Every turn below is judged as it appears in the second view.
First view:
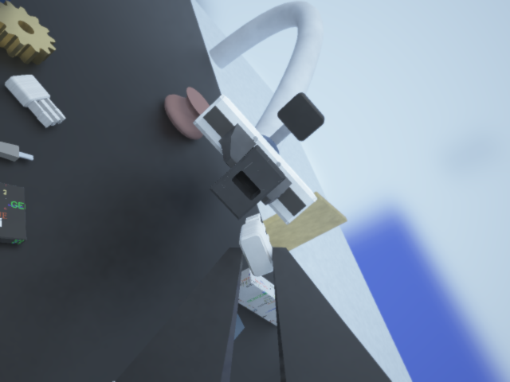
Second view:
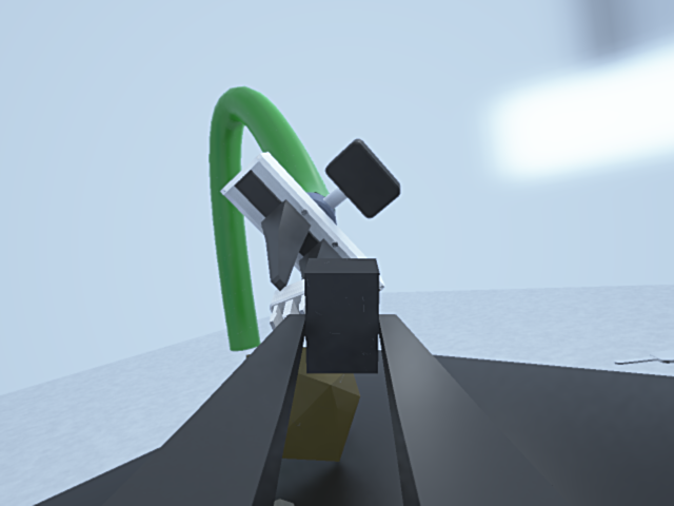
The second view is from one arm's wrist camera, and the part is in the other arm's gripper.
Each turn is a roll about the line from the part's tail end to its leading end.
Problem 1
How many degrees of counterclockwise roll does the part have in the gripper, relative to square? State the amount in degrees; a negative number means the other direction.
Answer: -21

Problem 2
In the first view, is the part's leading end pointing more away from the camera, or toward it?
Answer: Away
